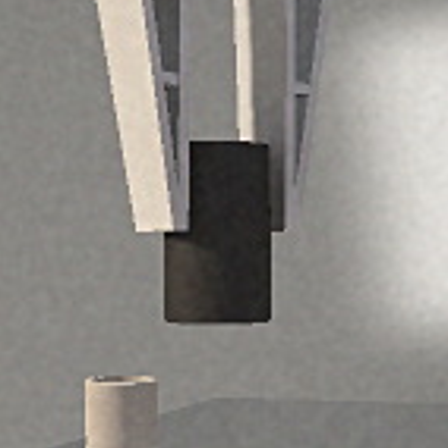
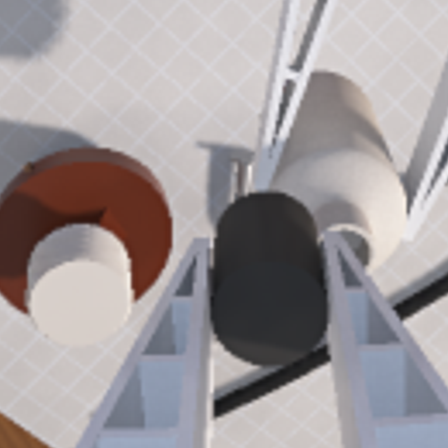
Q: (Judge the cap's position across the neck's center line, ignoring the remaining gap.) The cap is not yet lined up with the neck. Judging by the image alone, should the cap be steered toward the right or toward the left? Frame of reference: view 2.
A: Toward the right
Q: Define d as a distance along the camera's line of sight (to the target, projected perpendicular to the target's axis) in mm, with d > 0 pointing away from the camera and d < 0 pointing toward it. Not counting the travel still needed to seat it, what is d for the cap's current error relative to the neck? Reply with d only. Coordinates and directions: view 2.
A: -10
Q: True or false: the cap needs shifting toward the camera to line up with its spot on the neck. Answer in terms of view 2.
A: False
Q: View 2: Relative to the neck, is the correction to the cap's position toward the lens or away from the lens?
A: Away from the lens
